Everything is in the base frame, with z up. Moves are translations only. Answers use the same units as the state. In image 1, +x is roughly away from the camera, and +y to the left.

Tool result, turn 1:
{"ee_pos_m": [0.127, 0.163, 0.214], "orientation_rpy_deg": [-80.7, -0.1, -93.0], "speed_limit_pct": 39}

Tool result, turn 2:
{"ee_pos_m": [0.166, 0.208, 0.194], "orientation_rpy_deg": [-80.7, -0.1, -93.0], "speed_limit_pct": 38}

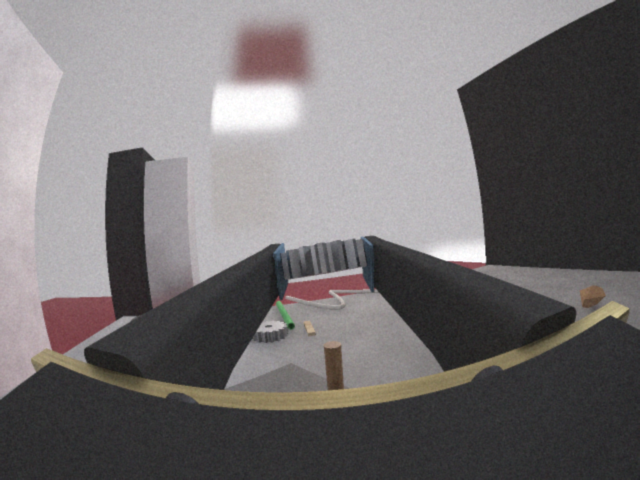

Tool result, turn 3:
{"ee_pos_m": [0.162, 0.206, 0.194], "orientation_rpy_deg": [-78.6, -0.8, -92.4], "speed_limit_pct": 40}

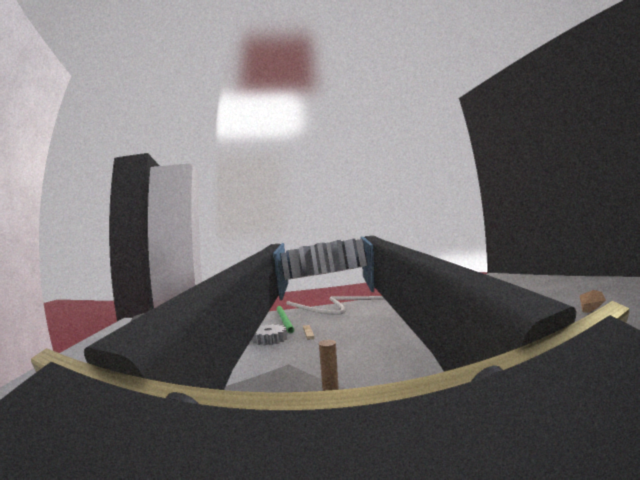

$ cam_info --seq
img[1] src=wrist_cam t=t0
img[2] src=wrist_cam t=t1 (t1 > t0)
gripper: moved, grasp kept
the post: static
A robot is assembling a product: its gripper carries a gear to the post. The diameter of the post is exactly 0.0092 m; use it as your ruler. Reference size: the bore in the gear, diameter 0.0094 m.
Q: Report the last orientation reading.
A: [-78.6, -0.8, -92.4]
